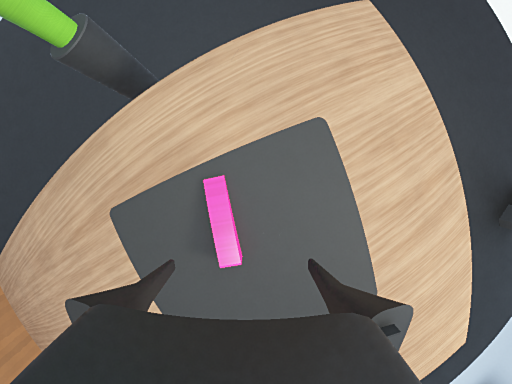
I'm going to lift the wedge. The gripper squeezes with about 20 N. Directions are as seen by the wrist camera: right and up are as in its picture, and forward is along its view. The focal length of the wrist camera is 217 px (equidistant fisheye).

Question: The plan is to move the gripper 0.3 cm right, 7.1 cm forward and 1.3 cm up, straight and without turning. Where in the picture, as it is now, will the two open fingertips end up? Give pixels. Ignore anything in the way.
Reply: (202, 229) and (294, 227)

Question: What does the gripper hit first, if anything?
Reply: Nothing
